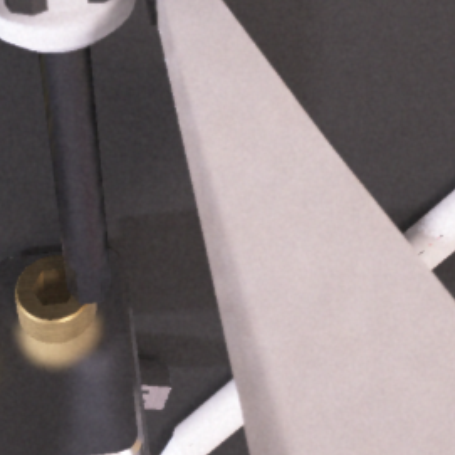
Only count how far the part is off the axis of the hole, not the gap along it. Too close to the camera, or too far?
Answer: Too close.

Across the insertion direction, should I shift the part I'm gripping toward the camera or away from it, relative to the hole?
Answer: I should shift it away from the camera.

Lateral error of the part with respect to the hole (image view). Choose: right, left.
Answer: Right

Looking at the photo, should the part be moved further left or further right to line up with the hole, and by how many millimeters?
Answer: Further left, 6.8 mm

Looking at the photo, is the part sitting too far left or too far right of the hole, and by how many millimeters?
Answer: Too far right, 6.8 mm
